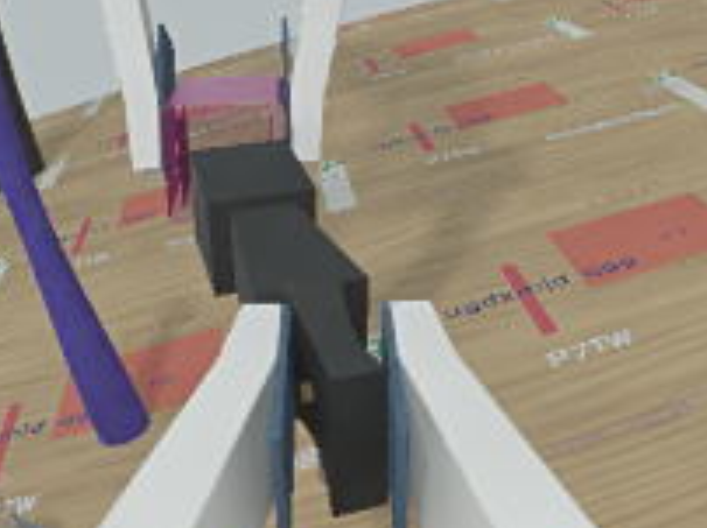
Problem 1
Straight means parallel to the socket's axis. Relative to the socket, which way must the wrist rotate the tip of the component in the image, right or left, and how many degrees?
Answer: Right, 14 degrees
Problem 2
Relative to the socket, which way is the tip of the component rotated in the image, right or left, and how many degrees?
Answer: Left, 14 degrees
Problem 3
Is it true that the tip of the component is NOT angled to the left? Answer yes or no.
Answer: no
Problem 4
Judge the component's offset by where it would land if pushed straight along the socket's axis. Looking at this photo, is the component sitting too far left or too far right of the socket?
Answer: It's sitting too far right.
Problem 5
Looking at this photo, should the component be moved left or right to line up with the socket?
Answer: It should be moved left.
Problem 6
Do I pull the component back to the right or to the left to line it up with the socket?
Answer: left
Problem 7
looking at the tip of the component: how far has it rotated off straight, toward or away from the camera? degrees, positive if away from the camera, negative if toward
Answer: -5°
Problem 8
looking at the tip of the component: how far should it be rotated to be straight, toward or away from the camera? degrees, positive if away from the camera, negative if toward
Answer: +5°
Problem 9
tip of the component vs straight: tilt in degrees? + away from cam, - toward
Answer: -5°
